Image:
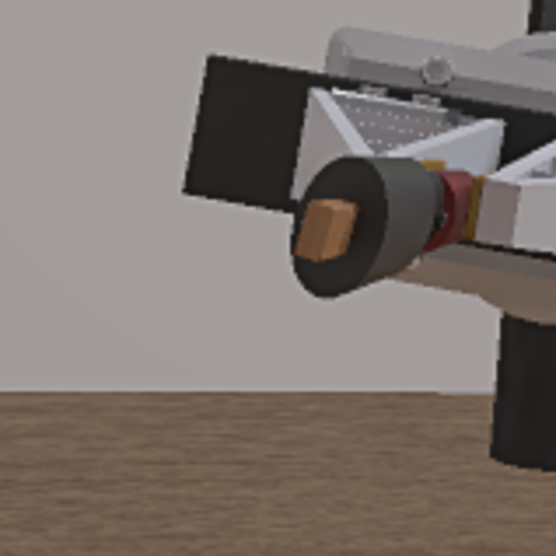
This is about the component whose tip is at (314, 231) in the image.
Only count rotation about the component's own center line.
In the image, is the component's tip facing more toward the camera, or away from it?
Toward
